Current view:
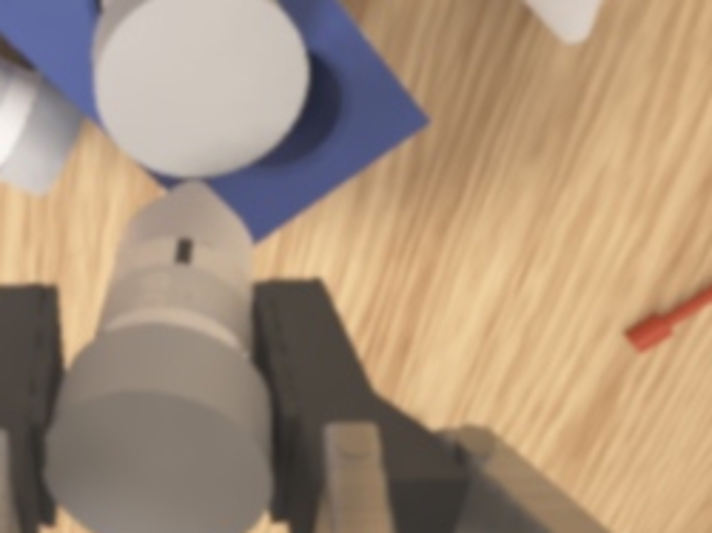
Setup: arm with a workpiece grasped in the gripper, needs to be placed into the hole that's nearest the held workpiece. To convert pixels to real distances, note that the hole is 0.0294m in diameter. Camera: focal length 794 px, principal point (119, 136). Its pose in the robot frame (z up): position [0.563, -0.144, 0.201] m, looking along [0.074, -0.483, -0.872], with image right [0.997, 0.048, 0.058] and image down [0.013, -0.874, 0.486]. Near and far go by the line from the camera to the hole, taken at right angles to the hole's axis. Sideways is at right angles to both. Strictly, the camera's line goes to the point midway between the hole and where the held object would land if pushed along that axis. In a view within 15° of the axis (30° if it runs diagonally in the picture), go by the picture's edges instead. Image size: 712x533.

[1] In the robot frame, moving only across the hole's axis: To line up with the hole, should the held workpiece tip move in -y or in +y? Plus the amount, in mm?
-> +y, 19 mm
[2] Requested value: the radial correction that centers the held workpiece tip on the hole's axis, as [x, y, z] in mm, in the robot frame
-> [16.3, 19.3, 0.0]
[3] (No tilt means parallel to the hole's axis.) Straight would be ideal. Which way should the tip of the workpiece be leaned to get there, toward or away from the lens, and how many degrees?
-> Toward the lens, 6.9°
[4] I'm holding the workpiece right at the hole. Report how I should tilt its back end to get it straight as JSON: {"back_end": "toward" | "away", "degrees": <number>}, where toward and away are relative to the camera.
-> {"back_end": "away", "degrees": 6.9}
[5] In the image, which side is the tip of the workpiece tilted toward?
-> Right
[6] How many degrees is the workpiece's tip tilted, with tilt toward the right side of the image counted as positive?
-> 10.4°
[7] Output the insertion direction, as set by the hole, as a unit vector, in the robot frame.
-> [0.00, 0.00, -1.00]
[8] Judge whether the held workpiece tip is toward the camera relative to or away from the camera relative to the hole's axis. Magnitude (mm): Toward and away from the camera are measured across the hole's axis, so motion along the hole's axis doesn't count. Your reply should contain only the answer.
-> away, 11 mm
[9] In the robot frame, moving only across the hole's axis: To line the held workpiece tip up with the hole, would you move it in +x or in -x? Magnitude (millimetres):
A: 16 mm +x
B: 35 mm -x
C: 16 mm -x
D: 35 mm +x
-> A
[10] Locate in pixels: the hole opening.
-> (276, 112)
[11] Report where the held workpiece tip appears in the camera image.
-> (194, 192)
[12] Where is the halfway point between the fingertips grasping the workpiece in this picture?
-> (155, 334)
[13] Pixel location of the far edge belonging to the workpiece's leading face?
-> (198, 204)
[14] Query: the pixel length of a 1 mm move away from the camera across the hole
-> 4.0
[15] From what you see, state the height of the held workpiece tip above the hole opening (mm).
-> 2 mm
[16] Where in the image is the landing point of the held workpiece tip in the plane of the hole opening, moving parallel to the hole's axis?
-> (193, 188)
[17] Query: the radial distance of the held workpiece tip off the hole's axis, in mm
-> 25 mm
